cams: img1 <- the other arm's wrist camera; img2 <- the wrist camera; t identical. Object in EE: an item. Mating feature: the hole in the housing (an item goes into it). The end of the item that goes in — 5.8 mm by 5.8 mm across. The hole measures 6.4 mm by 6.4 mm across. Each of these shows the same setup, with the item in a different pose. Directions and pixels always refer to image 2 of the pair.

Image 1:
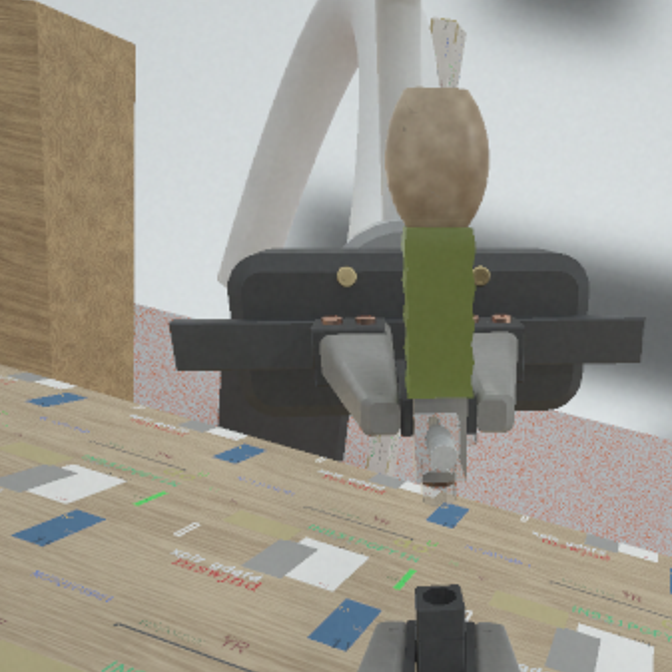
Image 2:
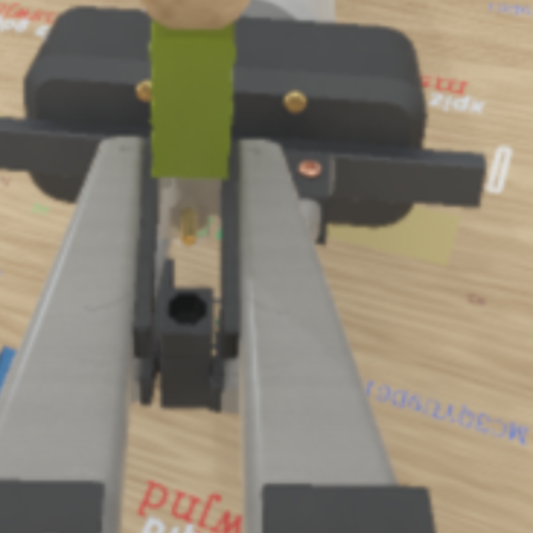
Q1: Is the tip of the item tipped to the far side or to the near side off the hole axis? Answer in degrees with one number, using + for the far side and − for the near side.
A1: 0.0
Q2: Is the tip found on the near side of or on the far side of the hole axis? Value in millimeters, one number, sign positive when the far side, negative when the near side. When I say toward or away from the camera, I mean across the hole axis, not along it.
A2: 0.0
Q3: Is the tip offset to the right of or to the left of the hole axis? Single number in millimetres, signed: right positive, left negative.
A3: 0.0

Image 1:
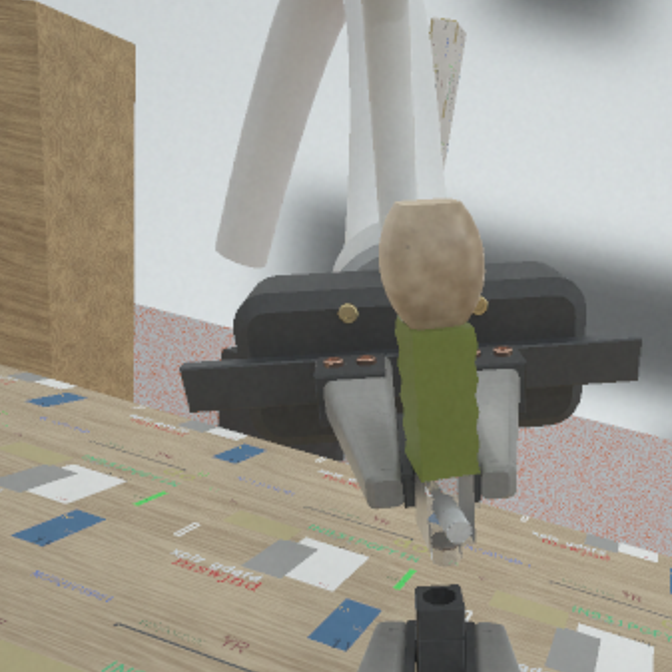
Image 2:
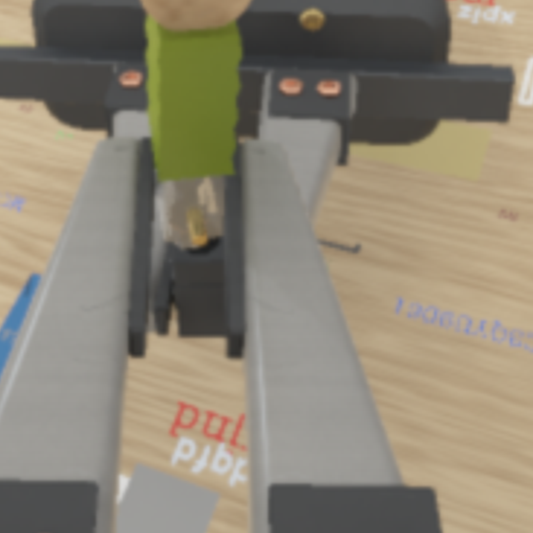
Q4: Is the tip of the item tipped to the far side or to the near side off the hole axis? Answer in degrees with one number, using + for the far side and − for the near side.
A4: -4.4
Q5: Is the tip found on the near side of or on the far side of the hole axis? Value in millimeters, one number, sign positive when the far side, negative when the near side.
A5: -3.2
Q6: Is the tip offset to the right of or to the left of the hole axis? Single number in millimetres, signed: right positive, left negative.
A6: -1.9
